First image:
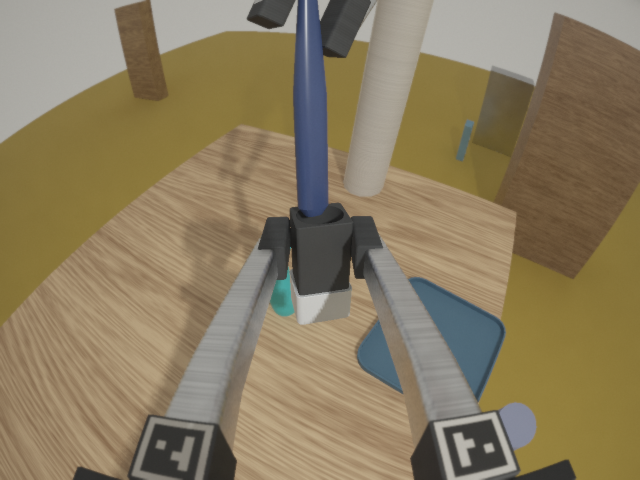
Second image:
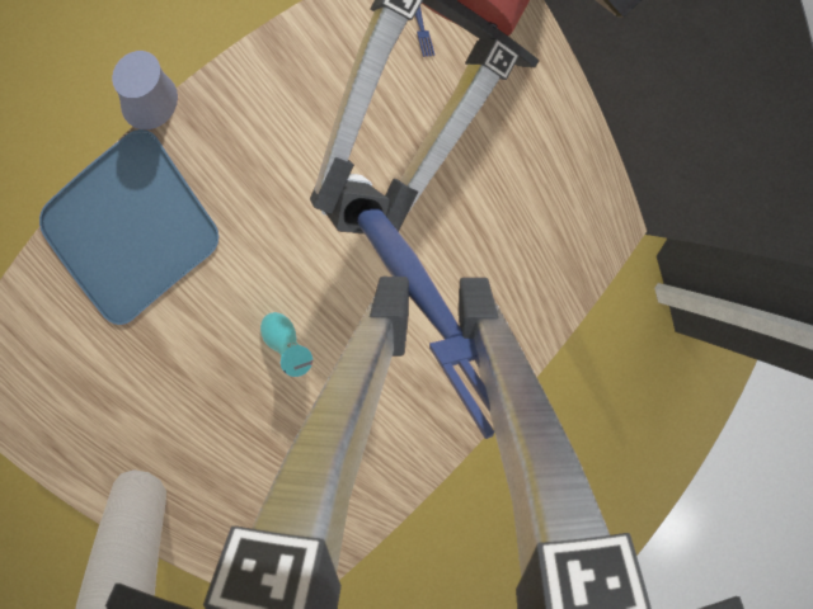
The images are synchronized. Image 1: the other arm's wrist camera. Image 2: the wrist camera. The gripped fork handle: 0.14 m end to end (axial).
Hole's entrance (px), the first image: [320, 214]
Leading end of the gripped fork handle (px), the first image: [313, 213]
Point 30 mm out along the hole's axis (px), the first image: [320, 148]
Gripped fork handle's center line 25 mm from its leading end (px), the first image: [311, 157]
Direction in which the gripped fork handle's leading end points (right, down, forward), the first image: [0.02, 0.90, 0.44]
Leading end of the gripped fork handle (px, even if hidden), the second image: [369, 216]
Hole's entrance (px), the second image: [363, 214]
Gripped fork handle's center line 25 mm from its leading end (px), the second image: [383, 236]
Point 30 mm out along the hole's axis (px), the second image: [381, 233]
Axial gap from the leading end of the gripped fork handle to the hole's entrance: 0.4 mm
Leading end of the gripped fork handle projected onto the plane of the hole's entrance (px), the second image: [368, 216]
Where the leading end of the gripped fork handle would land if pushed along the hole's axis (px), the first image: [313, 214]
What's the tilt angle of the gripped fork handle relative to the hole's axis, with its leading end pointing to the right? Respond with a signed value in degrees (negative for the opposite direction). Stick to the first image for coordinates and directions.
1.4
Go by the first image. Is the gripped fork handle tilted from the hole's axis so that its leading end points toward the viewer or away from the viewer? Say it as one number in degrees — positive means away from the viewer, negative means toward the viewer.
-5.2
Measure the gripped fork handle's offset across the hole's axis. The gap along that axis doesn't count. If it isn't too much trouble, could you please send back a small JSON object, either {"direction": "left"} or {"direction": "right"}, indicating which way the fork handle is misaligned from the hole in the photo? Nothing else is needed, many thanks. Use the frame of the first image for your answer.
{"direction": "left"}
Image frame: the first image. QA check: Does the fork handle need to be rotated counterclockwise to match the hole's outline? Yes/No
No
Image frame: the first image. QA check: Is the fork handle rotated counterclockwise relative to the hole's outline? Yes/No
Yes
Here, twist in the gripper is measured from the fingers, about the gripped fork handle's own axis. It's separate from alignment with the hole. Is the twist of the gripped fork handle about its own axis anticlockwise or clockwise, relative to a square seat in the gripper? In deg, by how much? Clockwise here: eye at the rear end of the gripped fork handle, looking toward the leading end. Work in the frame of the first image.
2.5 deg clockwise
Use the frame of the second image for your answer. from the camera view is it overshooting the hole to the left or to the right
to the right
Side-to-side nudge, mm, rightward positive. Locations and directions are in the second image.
-2.8 mm
